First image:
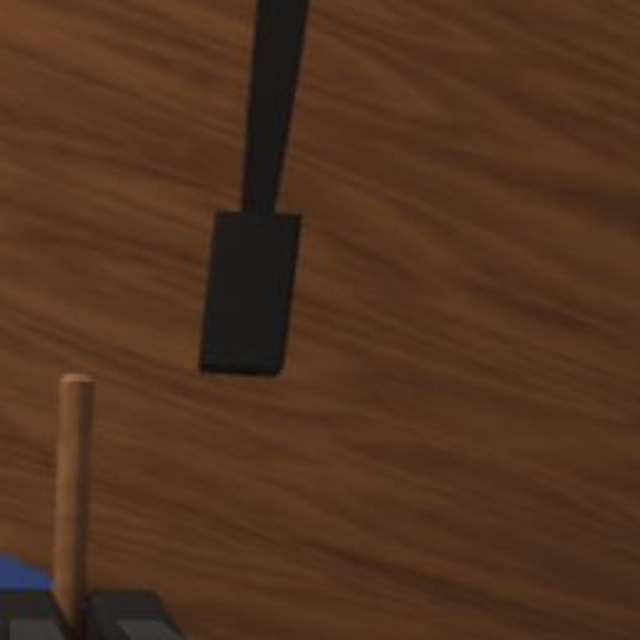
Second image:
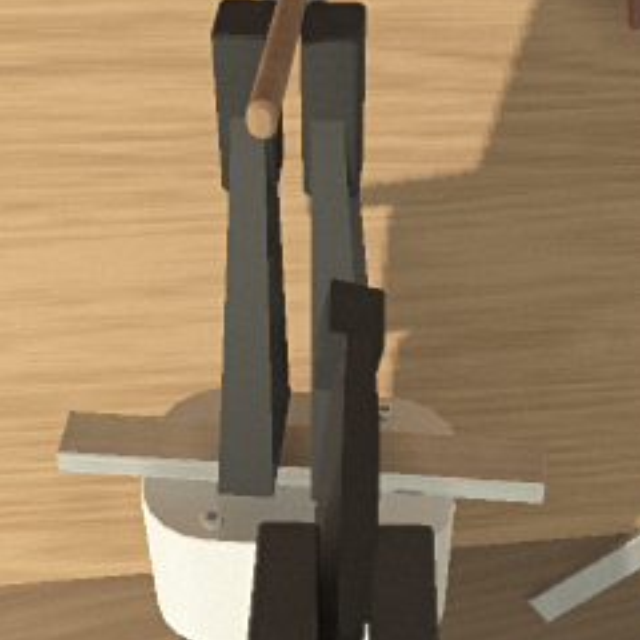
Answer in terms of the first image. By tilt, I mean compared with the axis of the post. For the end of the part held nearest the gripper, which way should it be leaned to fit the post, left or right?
left
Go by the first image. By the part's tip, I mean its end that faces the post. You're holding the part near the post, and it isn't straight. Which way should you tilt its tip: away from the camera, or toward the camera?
away
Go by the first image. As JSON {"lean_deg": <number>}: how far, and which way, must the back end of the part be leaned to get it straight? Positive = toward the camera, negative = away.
{"lean_deg": 5}
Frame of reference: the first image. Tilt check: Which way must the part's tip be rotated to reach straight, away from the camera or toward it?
The tip must be rotated 5° away from the camera.
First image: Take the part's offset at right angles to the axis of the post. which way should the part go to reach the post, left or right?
left
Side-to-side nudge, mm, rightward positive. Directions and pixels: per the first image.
-19.0 mm
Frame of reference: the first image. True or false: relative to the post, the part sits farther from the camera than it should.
False
